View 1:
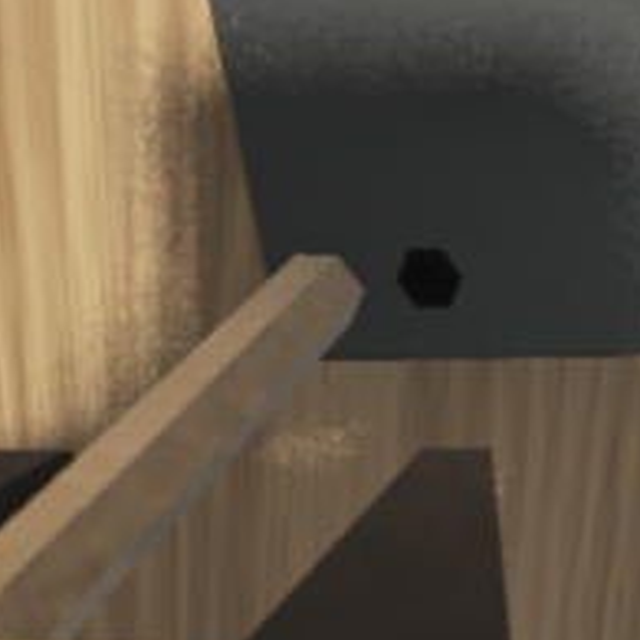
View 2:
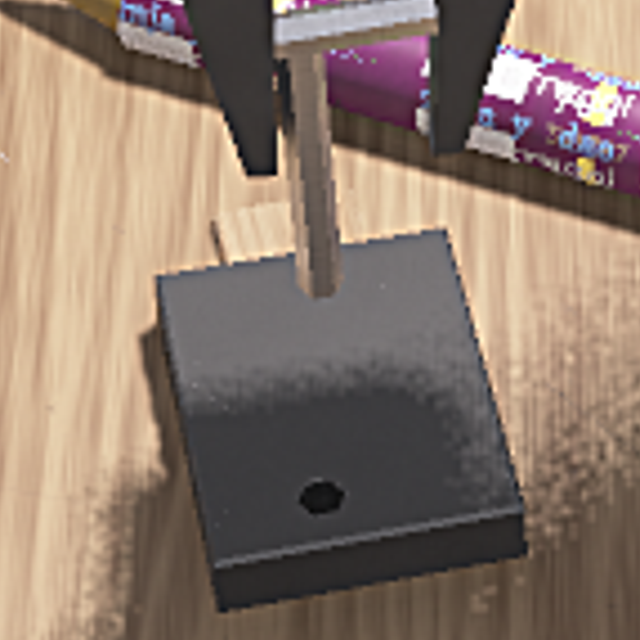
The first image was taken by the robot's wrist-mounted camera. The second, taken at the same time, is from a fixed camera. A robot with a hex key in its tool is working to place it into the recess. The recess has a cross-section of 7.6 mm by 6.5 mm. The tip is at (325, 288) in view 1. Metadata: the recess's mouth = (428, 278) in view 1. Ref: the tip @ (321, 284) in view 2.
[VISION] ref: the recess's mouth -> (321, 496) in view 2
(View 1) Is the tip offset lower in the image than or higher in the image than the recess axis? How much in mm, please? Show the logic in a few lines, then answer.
Tip at (325, 288), recess at (428, 278)
Gap along the axis ≈ 37.2 mm
Pushed straight in, it lands at (442, 184)
Its miss has a component of 95.1 px up in the image
Scale that way ≈ 9.1 px/mm
Offset = 95.1 / 9.1 = 10.5 mm
So: 10.5 mm higher
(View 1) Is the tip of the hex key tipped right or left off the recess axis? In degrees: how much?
2° right
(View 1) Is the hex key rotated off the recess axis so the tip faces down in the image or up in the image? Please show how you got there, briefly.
Tip at (325, 288)
30 mm back along its center line: (164, 452)
If it were straight, that would be at (173, 421)
The difference has a component of 32.9 px down in the image
At about 13.99 px/mm, that's 32.9 / 13.99 = 2.4 mm
Its back end leans asin(2.4 / 30) = 5° that way, so its tip points up in the image
So: Up
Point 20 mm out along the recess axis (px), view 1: (372, 338)
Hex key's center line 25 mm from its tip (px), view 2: (311, 179)
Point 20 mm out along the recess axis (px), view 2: (317, 411)
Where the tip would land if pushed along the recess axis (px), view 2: (329, 444)
